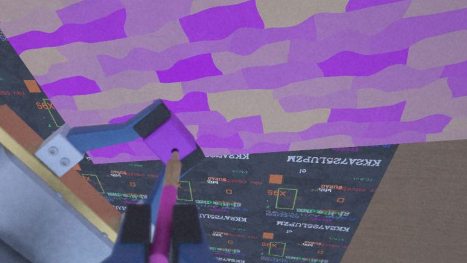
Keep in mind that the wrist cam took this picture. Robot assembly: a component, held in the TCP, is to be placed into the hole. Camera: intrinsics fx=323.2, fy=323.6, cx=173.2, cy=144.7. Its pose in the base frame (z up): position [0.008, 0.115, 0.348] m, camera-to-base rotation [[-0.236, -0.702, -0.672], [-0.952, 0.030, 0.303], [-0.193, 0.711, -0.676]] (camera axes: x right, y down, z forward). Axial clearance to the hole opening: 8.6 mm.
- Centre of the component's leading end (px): (175, 154)
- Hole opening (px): (175, 151)
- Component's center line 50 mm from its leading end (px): (164, 220)
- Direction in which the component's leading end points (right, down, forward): [0.08, -0.45, 0.89]
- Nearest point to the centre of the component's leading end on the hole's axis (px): (175, 159)
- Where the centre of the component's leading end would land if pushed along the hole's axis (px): (175, 146)
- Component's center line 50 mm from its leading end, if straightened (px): (180, 219)
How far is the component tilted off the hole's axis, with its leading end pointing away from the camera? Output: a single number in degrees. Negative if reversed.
-0.3
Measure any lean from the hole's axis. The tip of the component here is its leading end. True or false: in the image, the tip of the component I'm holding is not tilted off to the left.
True
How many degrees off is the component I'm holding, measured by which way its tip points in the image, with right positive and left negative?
6.4°
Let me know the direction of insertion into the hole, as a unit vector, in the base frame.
[-0.29, 0.29, -0.91]
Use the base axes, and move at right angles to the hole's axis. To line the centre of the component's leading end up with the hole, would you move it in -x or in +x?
-x
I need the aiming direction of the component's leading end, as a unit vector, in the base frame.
[-0.30, 0.18, -0.94]
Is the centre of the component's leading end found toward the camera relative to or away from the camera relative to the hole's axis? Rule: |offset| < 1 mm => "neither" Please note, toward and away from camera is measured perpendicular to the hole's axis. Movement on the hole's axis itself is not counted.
Toward
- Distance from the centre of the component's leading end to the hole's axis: 2.9 mm
